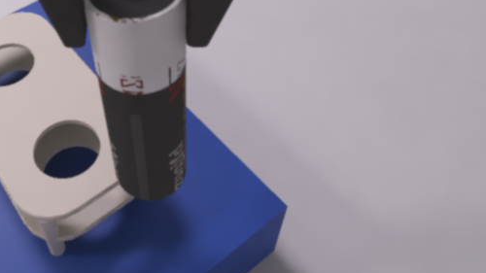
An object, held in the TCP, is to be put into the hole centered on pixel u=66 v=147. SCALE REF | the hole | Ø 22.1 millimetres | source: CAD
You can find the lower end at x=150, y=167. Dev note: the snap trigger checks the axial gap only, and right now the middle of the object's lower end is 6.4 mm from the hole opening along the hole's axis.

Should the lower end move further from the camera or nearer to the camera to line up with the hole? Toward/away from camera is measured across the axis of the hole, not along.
further
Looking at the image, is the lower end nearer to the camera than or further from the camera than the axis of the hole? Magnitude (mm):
nearer, 17.1 mm
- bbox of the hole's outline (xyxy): [33, 119, 100, 178]
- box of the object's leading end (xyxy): [115, 137, 186, 201]
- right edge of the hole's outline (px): x=100, y=140
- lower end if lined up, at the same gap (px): x=63, y=136
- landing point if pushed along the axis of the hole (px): x=151, y=178
